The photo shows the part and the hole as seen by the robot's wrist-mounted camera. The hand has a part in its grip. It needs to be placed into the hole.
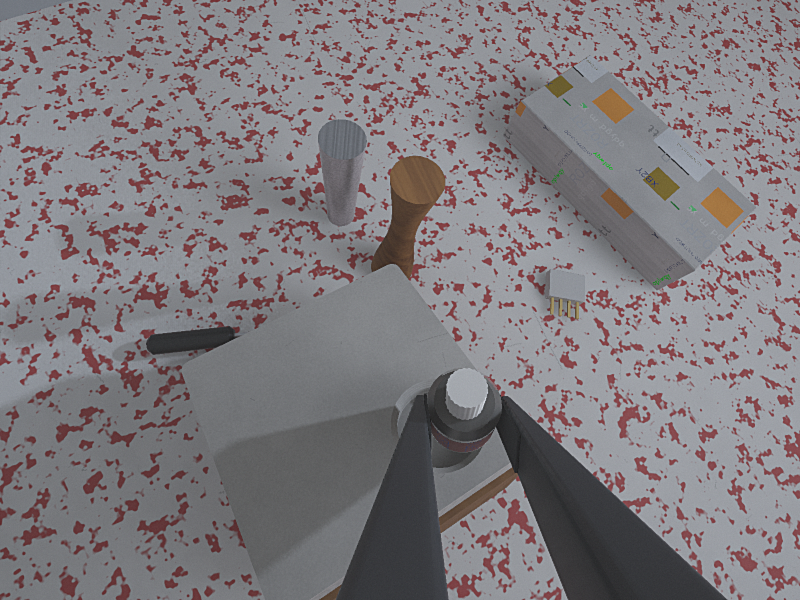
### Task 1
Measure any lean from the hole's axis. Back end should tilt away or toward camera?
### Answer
away

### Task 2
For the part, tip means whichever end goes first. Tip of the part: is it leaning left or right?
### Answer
Right.

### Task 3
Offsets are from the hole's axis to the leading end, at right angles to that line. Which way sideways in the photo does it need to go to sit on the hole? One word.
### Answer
left
